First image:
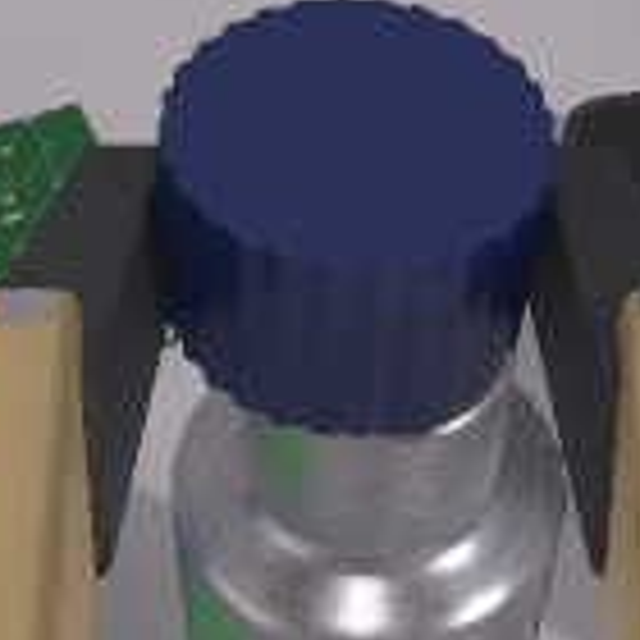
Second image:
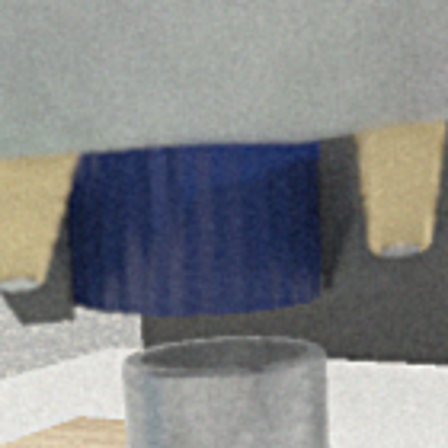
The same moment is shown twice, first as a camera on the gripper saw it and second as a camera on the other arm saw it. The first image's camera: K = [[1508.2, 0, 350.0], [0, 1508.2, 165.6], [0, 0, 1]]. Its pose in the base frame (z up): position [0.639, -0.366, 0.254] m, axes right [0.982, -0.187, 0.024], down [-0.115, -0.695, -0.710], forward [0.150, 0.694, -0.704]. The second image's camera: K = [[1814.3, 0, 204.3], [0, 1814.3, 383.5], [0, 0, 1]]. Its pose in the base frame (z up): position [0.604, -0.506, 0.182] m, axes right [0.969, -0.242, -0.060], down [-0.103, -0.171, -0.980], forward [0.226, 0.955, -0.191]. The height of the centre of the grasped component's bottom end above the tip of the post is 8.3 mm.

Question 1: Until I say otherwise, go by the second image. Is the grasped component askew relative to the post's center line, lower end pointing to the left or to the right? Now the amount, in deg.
Left, 2°

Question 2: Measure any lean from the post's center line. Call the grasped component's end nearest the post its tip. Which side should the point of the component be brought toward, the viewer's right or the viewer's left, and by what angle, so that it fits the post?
The viewer's right, 2°

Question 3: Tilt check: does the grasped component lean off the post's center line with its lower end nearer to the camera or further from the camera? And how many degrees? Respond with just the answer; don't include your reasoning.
0°

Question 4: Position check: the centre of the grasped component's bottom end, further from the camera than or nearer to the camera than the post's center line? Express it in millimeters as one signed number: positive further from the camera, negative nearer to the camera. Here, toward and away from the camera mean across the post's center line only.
-3

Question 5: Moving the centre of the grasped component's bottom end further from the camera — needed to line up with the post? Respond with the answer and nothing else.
Yes
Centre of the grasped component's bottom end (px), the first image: (345, 288)
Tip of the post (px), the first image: (377, 325)
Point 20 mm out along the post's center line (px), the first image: (386, 181)
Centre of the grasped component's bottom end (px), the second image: (195, 296)
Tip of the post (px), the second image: (223, 354)
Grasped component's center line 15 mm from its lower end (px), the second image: (192, 182)
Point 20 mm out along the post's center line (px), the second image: (214, 204)
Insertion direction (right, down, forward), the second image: [0.06, 0.98, 0.19]
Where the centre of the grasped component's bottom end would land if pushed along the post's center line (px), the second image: (199, 358)
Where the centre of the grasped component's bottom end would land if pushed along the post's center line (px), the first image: (343, 344)

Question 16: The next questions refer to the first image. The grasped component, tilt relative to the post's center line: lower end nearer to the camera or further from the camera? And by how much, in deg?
0°
